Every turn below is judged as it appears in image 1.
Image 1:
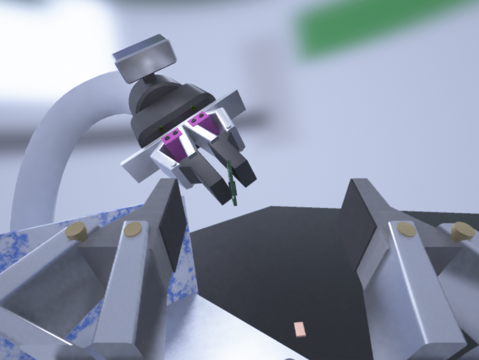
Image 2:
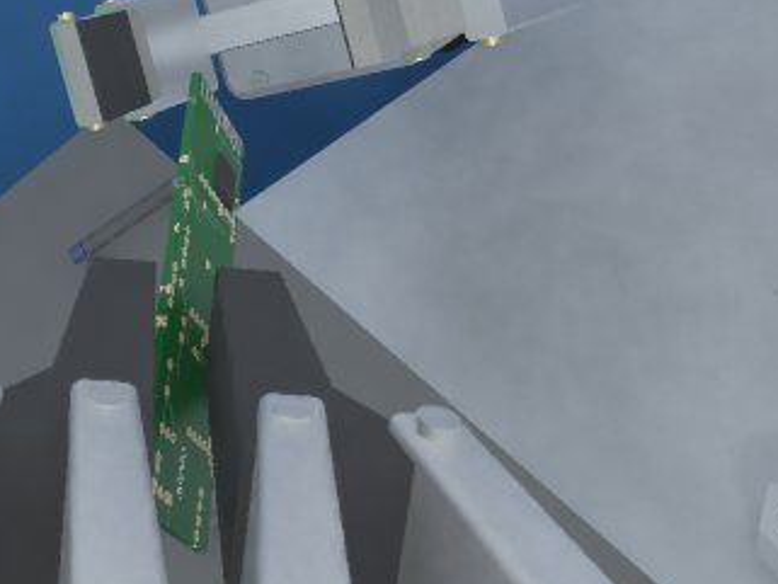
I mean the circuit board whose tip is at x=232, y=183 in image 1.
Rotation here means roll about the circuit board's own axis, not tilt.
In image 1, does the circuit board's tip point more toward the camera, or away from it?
toward

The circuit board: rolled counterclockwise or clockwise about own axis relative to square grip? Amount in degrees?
28° clockwise
